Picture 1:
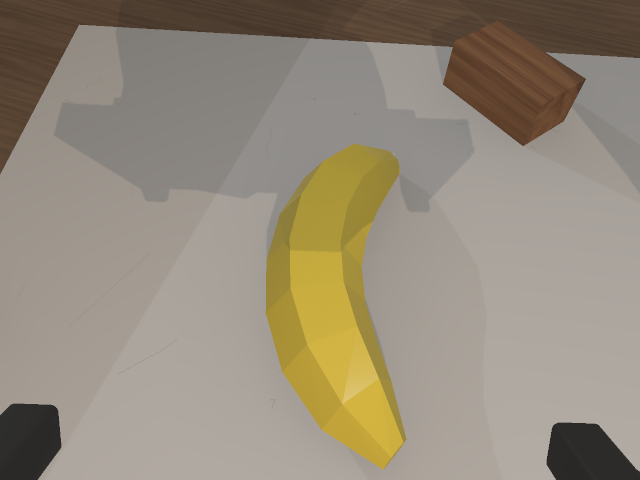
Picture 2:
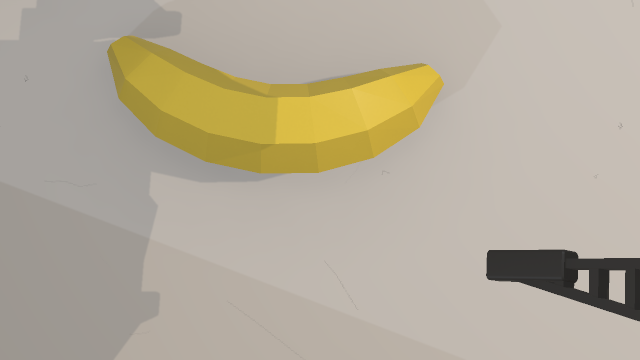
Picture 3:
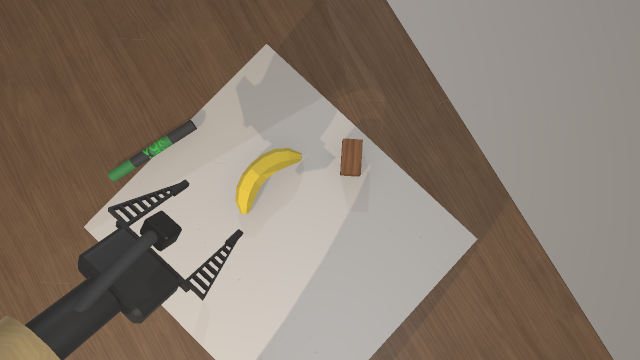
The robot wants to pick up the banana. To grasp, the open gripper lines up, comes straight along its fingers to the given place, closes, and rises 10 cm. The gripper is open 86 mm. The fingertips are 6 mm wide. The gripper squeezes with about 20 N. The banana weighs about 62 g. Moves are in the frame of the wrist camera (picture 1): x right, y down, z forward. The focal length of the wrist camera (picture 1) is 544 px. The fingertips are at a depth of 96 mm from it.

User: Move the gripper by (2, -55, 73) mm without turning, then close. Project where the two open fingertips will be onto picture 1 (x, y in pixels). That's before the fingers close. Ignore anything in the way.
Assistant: (180, 169) and (457, 180)

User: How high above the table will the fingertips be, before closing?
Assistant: 43 mm

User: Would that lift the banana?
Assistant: No
